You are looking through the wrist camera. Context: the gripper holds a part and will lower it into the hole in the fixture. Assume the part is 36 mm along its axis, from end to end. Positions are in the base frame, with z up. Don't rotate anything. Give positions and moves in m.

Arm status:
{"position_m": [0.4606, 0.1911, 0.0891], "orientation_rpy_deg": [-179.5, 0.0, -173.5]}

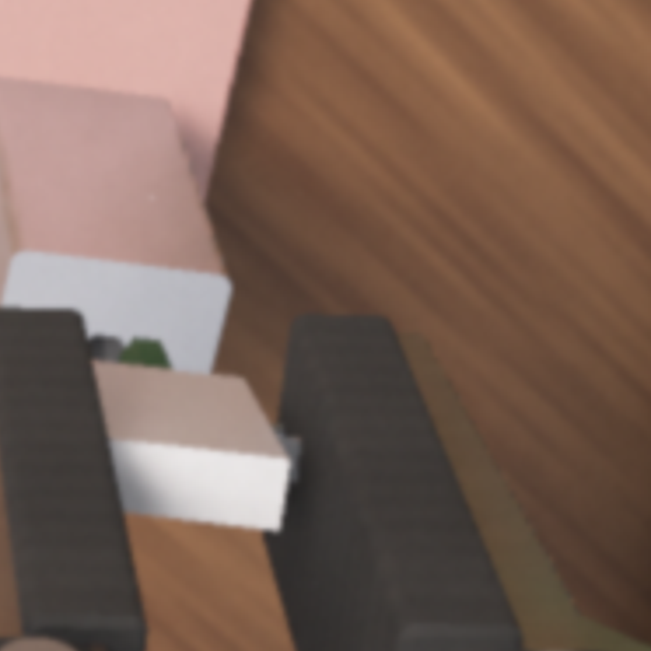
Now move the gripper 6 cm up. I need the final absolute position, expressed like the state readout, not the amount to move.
[0.4606, 0.1911, 0.1491]

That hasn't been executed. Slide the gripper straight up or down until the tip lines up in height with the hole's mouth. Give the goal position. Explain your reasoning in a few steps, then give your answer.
Now at [0.4606, 0.1911, 0.0891]
Move by [0.0000, 0.0000, -0.0243]
x: 0.4606 + 0.0000 = 0.4606
y: 0.1911 + 0.0000 = 0.1911
z: 0.0891 - 0.0243 = 0.0648
Final answer: [0.4606, 0.1911, 0.0648]
